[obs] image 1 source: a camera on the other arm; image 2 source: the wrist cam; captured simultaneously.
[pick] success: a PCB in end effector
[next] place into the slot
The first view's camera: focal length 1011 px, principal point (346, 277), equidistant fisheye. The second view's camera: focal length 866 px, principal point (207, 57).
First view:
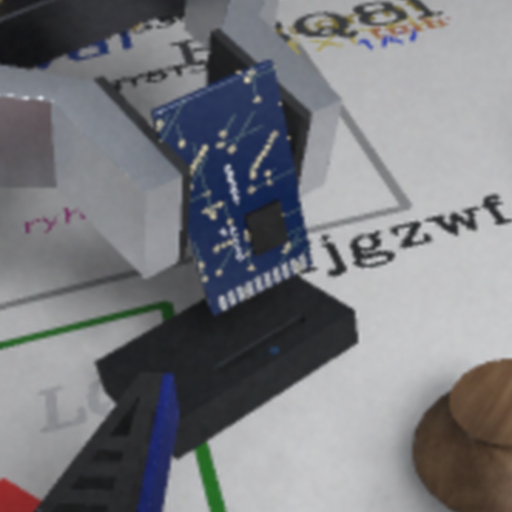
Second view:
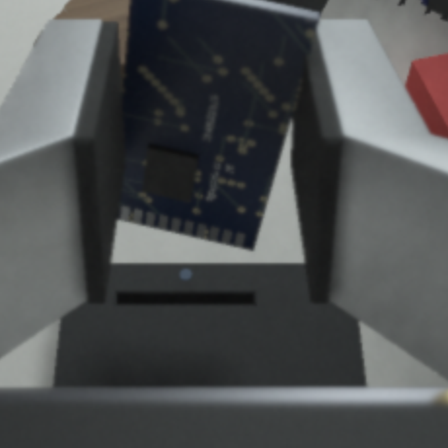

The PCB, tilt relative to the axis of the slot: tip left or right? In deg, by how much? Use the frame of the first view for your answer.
right, 3°
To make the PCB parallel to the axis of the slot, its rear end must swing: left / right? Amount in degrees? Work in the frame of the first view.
right, 3°
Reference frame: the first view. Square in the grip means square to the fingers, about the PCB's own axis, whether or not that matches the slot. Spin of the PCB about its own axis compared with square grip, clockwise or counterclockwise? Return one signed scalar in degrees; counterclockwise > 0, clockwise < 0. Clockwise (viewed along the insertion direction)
-11
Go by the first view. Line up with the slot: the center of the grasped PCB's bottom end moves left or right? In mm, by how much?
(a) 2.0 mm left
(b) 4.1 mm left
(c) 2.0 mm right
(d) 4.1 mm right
a
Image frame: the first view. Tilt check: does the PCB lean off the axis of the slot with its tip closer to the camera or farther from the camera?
farther
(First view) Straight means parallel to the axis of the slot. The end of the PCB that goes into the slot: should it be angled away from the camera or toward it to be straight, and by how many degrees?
Toward the camera, 8°
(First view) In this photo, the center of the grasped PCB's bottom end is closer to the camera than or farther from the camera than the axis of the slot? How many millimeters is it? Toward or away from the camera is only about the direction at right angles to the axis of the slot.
closer, 3.1 mm
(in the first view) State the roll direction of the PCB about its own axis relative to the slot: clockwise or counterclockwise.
clockwise
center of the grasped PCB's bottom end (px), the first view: (262, 288)
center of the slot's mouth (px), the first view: (262, 342)
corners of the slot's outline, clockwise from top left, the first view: (215, 367), (300, 315), (306, 318), (221, 371)
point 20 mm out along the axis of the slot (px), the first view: (247, 264)
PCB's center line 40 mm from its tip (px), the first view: (221, 124)
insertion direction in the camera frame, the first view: [0.10, 0.81, 0.59]
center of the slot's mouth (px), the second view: (185, 298)
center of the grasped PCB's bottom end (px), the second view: (183, 231)
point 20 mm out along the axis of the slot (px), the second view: (183, 240)
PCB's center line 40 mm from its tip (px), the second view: (217, 45)
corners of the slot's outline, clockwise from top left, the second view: (117, 293), (253, 293), (254, 304), (116, 304)
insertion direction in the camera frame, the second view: [-0.01, 0.65, 0.76]
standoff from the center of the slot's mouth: 16.0 mm
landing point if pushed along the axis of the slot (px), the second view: (184, 278)
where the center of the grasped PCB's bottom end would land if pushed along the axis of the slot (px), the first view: (273, 350)
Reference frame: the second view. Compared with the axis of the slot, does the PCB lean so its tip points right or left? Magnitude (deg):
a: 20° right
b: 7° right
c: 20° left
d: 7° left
d
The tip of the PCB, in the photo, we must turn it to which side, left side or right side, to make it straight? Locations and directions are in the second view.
right
